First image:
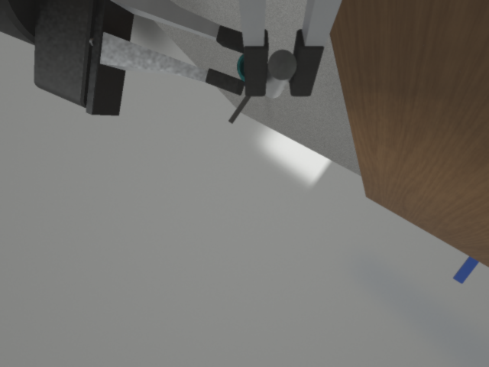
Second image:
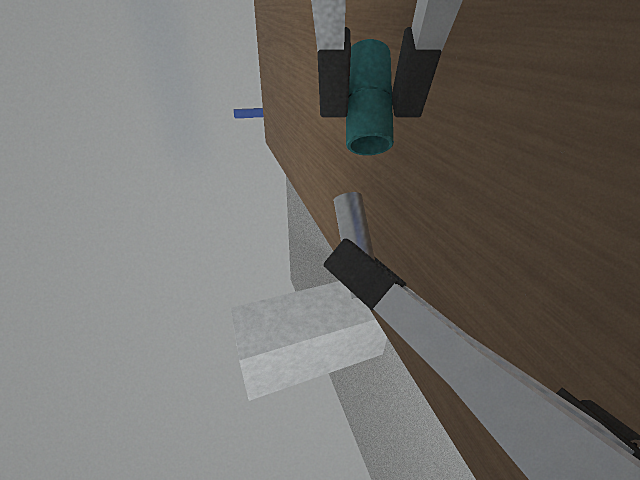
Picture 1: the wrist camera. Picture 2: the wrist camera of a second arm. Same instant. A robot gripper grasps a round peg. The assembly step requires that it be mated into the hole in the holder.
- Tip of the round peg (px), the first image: [272, 87]
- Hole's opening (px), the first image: [250, 67]
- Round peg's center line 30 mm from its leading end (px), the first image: [280, 69]
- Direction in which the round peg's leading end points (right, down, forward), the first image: [-0.02, -0.18, 0.98]
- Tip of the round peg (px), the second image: [347, 198]
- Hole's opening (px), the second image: [369, 145]
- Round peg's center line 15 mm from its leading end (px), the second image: [355, 237]
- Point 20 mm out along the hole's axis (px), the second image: [371, 205]
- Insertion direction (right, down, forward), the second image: [0.00, -0.99, 0.17]
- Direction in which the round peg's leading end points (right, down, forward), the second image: [-0.17, -0.96, 0.22]
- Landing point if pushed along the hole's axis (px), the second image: [347, 163]
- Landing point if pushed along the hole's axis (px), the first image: [270, 88]
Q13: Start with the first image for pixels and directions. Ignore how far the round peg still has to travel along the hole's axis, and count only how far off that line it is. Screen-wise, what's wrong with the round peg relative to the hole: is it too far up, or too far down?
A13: It's too far down on the screen.
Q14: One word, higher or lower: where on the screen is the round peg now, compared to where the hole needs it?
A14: lower
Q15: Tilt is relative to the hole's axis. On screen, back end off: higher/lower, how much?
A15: Higher, 10°
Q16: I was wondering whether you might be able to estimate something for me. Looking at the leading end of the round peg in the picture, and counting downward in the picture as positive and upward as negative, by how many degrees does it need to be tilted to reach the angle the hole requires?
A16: -10°
